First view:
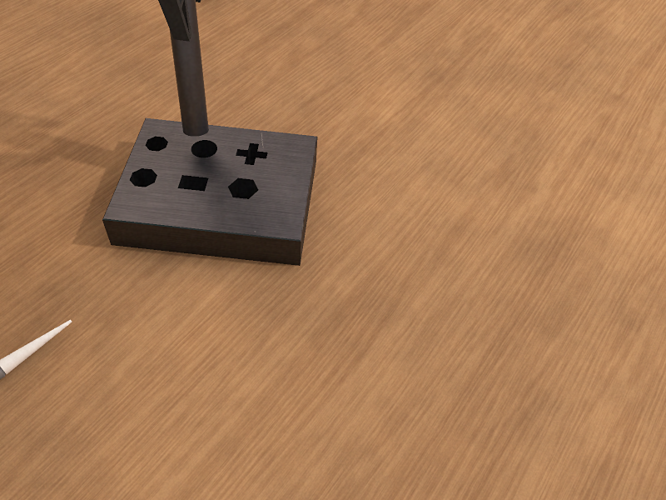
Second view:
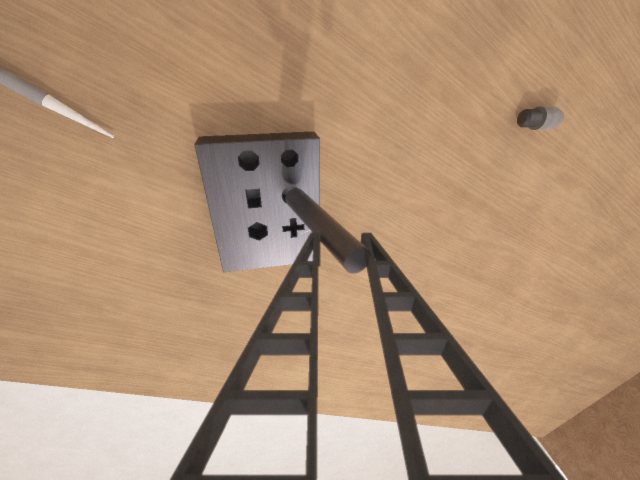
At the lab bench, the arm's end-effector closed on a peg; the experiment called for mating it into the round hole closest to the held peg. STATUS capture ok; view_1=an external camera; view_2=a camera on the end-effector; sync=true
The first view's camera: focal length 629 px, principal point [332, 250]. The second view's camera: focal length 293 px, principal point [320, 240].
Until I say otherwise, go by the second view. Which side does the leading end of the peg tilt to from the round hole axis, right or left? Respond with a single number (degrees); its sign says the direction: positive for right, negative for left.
-12.7

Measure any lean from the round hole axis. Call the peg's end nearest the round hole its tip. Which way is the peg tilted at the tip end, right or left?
Left

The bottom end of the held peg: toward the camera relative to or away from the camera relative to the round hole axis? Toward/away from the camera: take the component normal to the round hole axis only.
Toward

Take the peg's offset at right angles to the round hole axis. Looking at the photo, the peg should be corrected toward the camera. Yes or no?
No

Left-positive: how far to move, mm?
1.9 mm

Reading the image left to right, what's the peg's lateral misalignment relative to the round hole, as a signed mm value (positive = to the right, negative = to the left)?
+1.9 mm
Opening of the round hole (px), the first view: [204, 148]
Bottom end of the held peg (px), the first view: [195, 130]
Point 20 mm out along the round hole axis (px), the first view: [200, 121]
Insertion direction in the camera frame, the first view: [-0.06, 0.62, 0.78]
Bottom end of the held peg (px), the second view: [295, 197]
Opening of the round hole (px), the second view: [291, 195]
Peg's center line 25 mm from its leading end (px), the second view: [308, 211]
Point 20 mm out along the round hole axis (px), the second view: [295, 207]
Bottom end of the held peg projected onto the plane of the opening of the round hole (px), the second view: [293, 190]
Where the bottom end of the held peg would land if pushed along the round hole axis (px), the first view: [198, 146]
